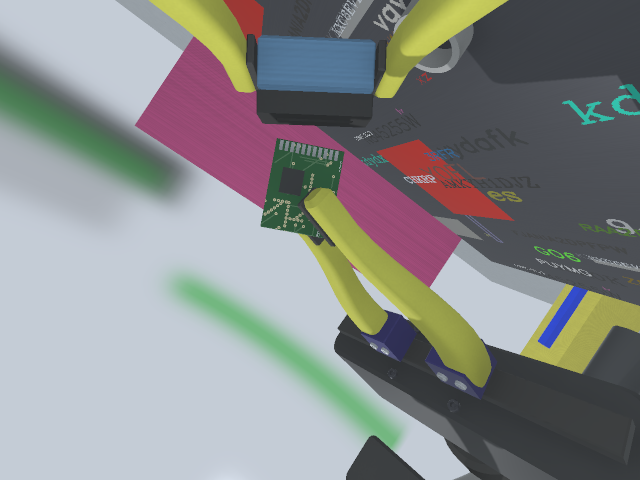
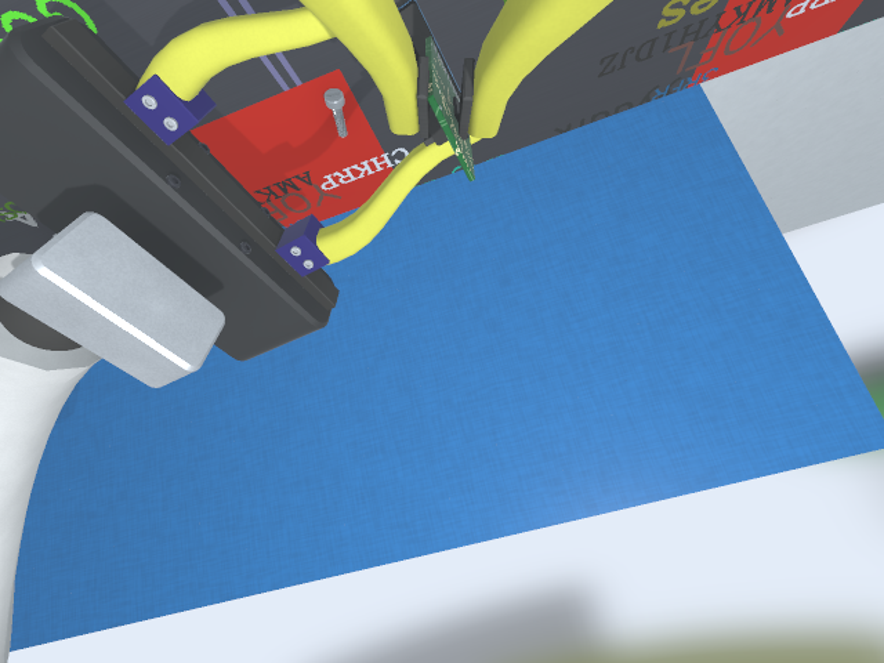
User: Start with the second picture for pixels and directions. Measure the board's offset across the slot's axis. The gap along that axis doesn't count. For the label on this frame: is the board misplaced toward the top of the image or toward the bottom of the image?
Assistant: Top
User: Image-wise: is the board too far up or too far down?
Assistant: Too far up
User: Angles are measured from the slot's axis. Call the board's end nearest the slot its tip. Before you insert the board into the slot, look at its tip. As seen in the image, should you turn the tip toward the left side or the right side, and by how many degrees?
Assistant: The left side, 2.6 degrees
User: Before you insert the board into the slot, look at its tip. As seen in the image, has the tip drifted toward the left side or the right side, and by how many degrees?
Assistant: The right side, 2.6 degrees
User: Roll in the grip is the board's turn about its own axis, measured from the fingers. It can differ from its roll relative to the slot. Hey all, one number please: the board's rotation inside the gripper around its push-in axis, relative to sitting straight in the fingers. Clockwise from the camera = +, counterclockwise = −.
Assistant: -28.1°
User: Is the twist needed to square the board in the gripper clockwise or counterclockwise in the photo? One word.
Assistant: clockwise
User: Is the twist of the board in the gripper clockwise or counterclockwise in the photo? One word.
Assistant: counterclockwise
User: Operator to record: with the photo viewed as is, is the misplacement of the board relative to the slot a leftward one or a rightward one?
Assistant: Rightward
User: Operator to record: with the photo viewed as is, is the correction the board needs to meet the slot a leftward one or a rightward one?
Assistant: Leftward
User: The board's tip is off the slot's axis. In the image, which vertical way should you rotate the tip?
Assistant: Down
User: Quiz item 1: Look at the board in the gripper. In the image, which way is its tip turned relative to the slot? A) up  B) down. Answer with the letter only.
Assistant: A
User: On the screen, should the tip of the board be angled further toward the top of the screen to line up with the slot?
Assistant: No
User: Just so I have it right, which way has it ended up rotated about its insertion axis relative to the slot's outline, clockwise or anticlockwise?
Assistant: Clockwise
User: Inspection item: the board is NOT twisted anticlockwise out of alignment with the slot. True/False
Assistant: True
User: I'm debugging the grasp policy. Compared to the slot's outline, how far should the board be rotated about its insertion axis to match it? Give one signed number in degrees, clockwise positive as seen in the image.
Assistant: -2.7°
